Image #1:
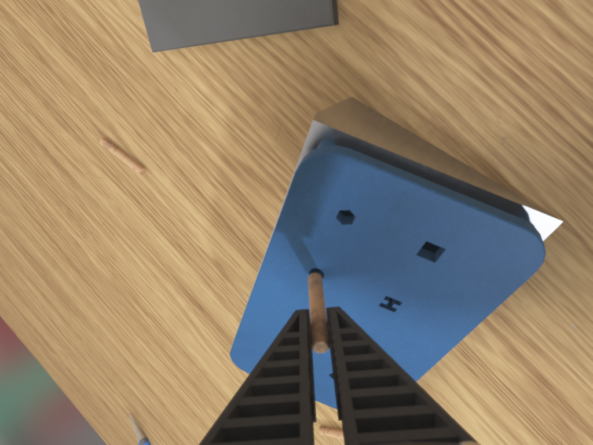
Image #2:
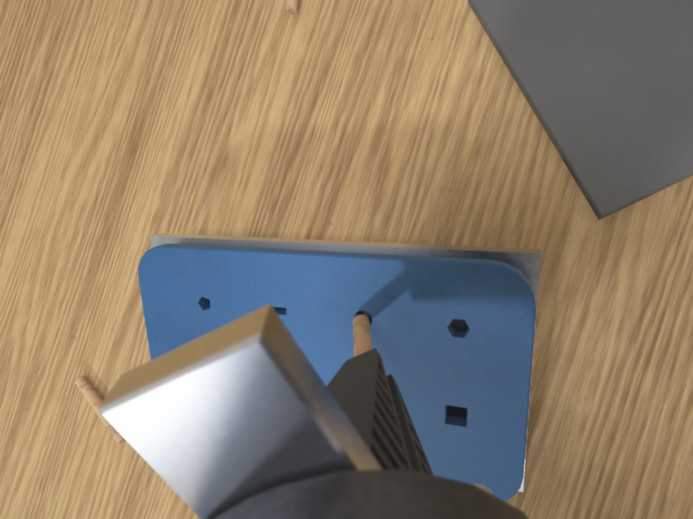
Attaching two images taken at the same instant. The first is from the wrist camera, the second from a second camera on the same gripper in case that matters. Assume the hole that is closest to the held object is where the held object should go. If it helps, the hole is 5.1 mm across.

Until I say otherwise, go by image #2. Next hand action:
Swing the held object's back end 19 degrees to the left and 8 degrees toward the top of the picture, pivoting on its tip. Then push it straight in.
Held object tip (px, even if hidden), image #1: (314, 278)
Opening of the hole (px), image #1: (316, 274)
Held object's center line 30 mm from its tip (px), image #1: (320, 342)
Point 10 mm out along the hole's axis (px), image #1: (309, 297)
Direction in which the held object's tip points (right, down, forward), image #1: [0.00, -0.40, 0.92]
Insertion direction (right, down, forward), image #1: [0.25, -0.61, 0.76]
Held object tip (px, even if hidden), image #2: (361, 320)
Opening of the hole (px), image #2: (363, 319)
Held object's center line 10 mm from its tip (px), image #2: (362, 341)
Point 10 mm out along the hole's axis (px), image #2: (351, 333)
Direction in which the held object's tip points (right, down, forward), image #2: [0.00, -0.40, 0.92]
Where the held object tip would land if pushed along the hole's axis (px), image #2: (362, 318)
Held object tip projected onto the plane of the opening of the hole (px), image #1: (316, 274)
